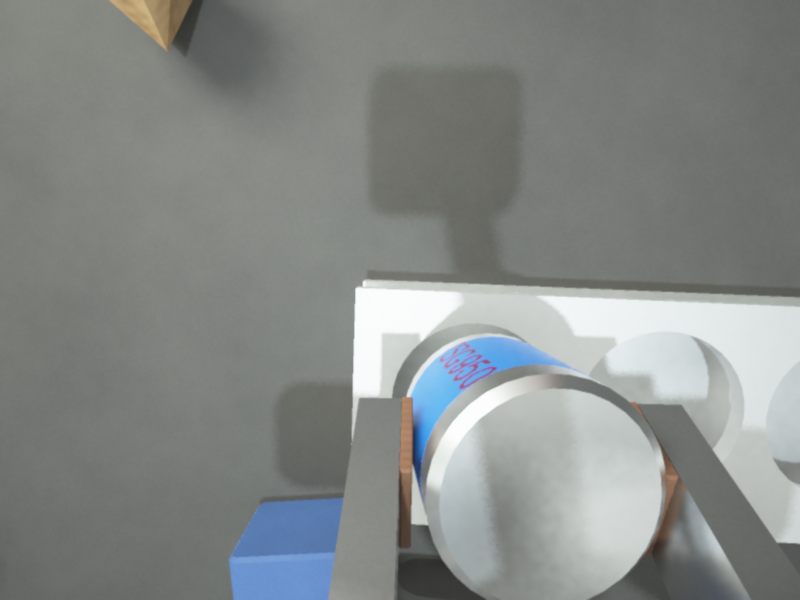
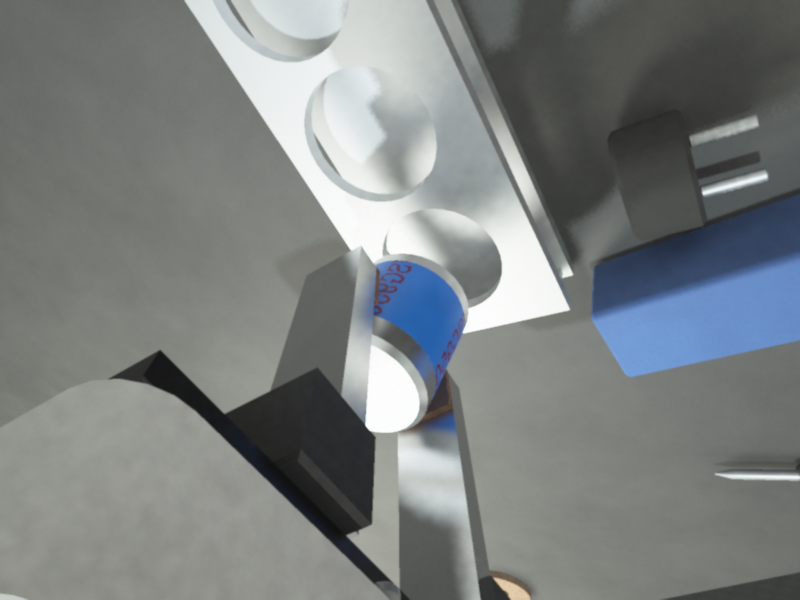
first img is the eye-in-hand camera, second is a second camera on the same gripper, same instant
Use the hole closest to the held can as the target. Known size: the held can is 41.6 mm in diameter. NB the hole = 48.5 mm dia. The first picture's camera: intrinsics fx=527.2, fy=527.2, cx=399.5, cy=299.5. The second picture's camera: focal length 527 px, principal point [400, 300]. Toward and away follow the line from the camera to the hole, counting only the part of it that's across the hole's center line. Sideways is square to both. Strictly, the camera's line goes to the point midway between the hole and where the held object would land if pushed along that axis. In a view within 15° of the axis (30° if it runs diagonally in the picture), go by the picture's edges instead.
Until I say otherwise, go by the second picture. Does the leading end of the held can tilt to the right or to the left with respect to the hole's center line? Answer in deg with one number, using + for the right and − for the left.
6
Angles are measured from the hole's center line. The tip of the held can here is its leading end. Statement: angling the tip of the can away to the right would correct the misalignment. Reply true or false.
false
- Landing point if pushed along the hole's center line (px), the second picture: [430, 266]
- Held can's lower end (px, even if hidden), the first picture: [484, 413]
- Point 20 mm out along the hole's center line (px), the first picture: [482, 428]
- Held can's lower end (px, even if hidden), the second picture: [415, 299]
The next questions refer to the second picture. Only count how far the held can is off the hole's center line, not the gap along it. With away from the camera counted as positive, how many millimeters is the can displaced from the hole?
3.3 mm
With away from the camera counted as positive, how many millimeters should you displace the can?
-3.3 mm
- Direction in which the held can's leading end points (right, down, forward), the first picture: [-0.08, -0.09, 0.99]
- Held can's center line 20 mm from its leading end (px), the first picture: [506, 441]
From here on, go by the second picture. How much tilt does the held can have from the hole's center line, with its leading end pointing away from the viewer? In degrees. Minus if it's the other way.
2
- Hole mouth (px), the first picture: [473, 403]
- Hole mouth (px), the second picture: [440, 263]
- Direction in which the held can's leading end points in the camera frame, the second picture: [0.37, -0.55, 0.74]
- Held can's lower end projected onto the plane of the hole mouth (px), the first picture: [474, 388]
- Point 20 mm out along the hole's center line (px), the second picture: [427, 294]
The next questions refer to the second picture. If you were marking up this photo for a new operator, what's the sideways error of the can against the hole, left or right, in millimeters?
Left, 3.3 mm
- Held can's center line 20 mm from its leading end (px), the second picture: [394, 332]
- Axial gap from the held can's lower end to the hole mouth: 21.4 mm
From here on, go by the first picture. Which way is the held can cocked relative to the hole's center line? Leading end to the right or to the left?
Left
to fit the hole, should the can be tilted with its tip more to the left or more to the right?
right
